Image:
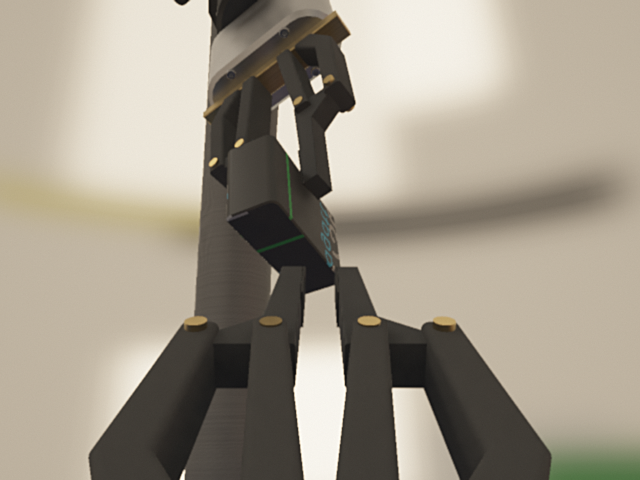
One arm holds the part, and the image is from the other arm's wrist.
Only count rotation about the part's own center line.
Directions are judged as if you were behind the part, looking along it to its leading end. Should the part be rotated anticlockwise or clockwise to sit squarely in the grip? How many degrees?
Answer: Clockwise, 10°
